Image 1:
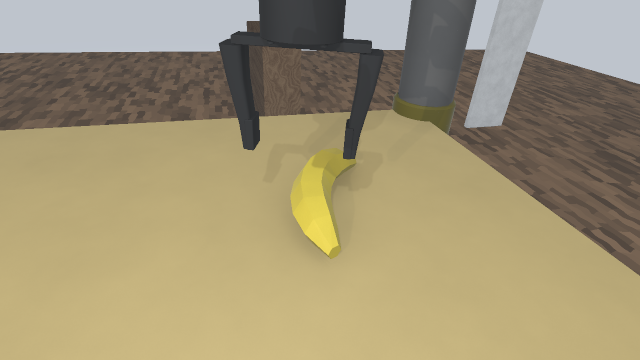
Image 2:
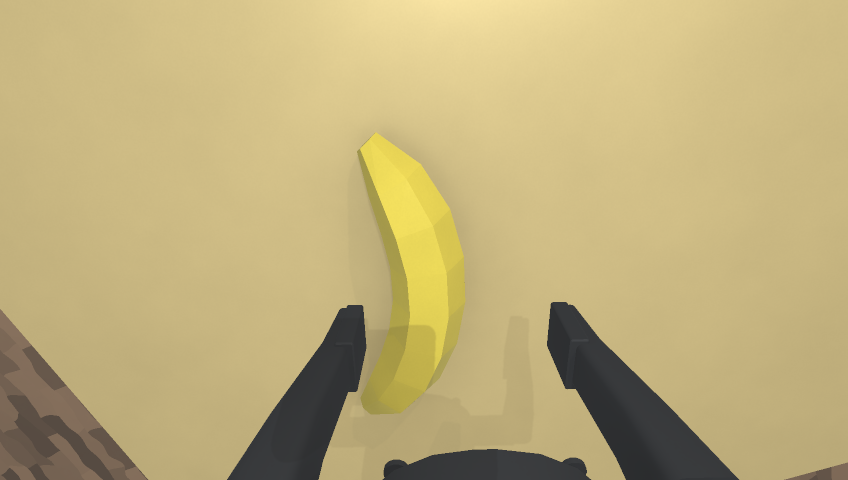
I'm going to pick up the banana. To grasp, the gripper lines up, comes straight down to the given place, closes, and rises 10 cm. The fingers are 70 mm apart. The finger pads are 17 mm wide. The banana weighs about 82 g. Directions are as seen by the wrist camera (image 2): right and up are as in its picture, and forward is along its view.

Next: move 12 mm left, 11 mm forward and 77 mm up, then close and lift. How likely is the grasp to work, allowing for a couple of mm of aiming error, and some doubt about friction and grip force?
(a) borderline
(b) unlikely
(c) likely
b
